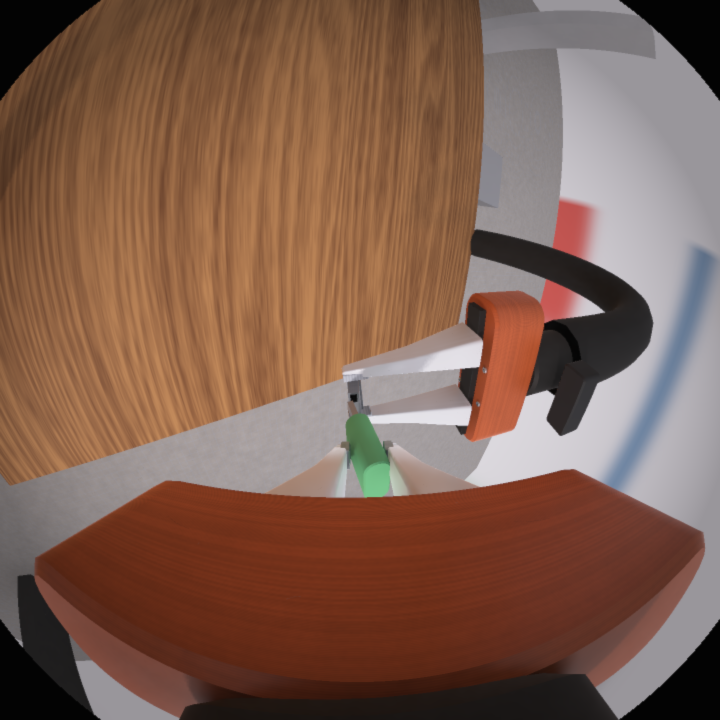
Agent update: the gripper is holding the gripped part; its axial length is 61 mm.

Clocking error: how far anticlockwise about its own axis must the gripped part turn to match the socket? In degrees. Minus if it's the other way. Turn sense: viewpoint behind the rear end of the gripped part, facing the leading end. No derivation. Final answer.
4
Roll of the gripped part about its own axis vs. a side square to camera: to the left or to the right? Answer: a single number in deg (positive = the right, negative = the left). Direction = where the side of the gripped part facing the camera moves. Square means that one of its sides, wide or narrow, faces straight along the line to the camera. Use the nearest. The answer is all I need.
14
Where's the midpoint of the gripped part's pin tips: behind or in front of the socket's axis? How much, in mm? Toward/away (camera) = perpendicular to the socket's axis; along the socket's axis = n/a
0.5 mm behind
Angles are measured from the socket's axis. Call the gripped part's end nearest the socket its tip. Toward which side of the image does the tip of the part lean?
Left
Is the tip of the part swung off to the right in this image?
No.
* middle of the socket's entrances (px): [355, 409]
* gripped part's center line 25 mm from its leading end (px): [360, 439]
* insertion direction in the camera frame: [-0.02, -0.51, 0.86]
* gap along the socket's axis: 6.3 mm
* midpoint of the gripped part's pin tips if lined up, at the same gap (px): [355, 415]
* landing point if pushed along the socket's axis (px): [350, 410]
